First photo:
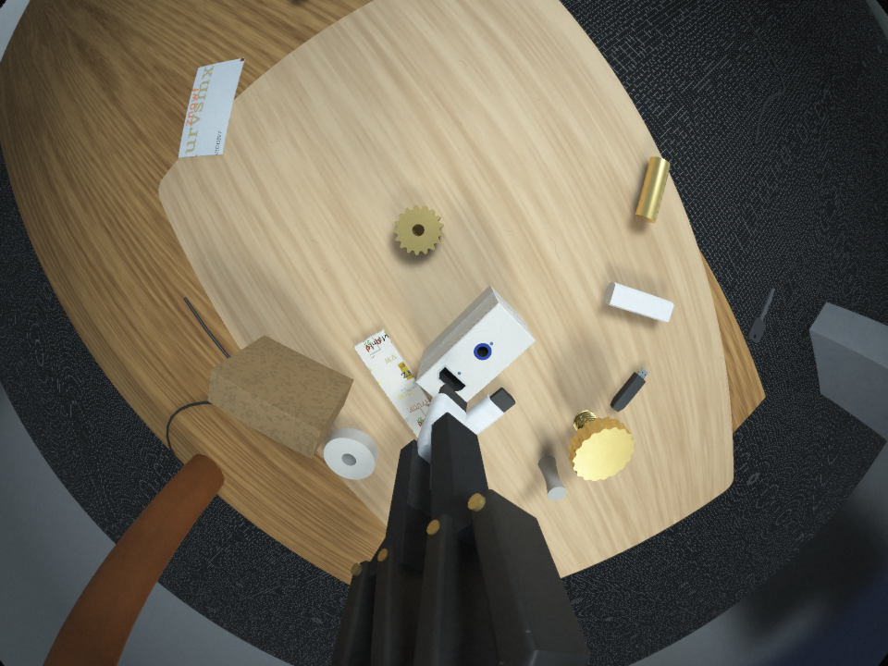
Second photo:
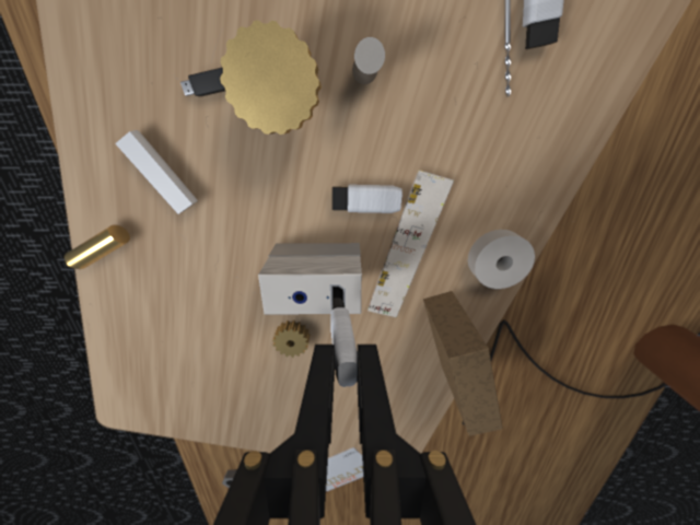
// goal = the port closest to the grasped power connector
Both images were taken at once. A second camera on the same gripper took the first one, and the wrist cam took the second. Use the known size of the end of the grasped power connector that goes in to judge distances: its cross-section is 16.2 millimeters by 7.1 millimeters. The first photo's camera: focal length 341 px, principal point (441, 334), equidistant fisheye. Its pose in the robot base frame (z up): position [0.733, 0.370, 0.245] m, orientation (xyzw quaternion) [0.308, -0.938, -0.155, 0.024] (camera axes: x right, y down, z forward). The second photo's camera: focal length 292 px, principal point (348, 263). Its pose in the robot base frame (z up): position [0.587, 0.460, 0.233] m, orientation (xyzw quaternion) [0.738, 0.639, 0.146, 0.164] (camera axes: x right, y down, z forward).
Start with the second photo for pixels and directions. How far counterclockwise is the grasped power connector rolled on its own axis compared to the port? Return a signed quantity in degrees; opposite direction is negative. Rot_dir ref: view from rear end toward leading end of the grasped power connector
-1

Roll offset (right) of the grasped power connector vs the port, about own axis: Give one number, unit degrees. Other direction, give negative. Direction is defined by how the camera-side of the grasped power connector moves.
1

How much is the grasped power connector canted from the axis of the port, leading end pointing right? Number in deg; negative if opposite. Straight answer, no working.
-7

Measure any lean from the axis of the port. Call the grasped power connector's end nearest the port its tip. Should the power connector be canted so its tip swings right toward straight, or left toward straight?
Right

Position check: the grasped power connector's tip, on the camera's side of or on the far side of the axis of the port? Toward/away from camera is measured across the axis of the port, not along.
Camera's side
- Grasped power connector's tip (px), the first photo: (452, 396)
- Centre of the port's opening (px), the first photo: (451, 380)
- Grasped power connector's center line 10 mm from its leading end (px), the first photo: (449, 406)
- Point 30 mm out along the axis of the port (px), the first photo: (449, 407)
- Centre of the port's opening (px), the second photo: (337, 297)
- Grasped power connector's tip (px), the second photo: (338, 308)
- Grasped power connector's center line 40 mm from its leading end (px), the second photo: (345, 358)
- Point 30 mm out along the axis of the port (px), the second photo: (336, 325)
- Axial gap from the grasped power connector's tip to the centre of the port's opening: 0.0160 m
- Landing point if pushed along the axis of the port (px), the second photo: (338, 294)
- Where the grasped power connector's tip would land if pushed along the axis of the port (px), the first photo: (452, 383)
